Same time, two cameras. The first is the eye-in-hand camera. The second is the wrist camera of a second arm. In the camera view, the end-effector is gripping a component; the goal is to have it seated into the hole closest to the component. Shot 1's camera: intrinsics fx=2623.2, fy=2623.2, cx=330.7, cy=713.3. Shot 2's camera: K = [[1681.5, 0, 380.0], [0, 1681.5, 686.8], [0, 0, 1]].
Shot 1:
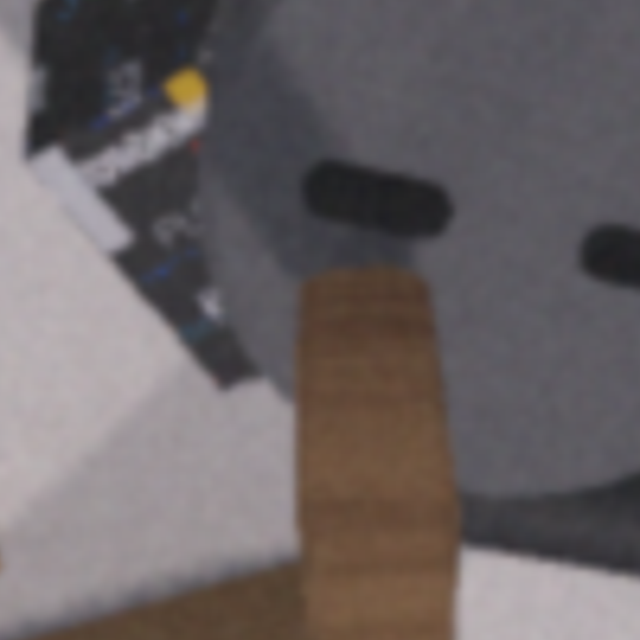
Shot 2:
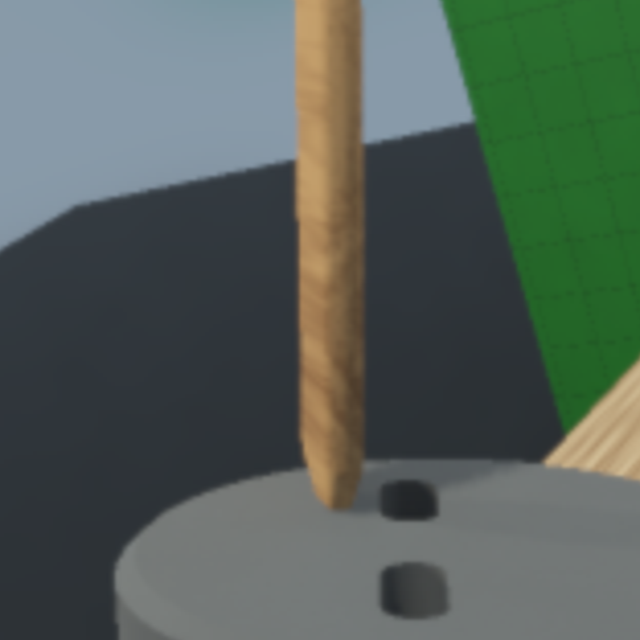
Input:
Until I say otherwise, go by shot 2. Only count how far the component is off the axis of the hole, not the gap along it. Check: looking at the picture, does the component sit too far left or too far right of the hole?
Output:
Too far left
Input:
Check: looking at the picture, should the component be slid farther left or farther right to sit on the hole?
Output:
Farther right
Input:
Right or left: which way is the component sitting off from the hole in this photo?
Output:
left
